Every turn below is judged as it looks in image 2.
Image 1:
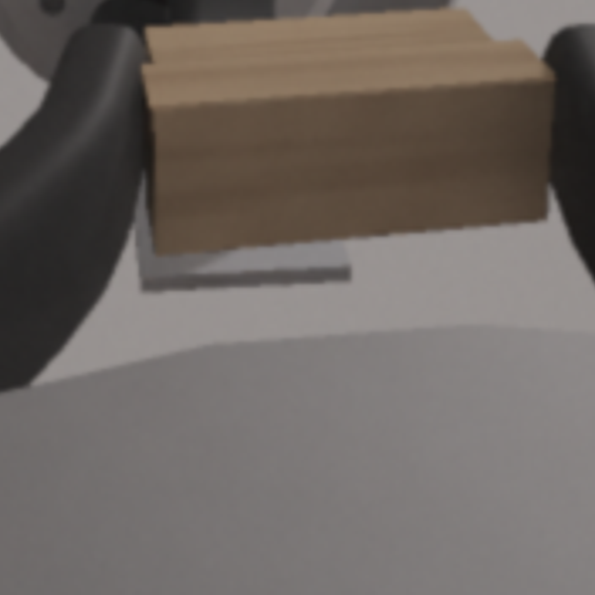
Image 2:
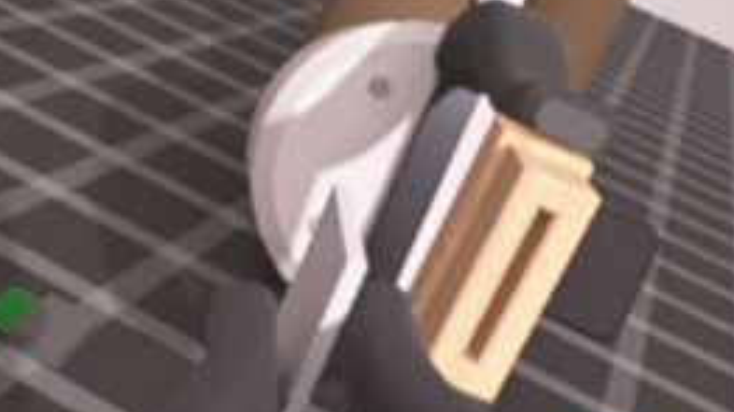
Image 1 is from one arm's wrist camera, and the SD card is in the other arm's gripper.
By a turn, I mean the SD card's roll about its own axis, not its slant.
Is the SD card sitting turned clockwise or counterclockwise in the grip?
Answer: clockwise
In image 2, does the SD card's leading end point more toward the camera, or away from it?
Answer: away
